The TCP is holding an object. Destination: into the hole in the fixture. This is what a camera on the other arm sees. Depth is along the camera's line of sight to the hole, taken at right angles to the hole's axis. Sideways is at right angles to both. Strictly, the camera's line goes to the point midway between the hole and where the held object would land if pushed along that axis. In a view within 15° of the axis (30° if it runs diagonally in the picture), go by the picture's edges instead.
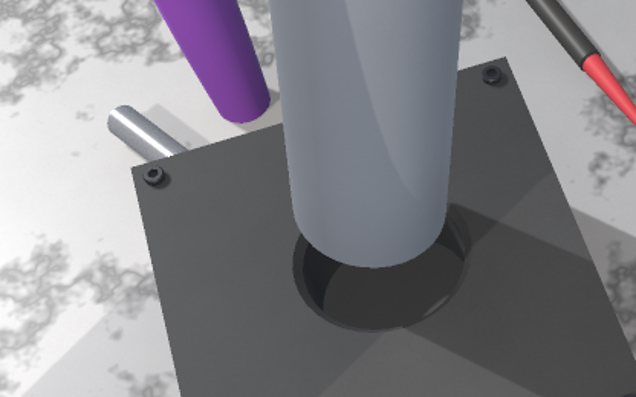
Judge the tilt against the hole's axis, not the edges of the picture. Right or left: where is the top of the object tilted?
right
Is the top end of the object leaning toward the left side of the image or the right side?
Right side
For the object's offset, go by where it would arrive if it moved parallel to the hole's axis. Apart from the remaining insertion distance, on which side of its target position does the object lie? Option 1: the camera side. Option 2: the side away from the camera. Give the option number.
2
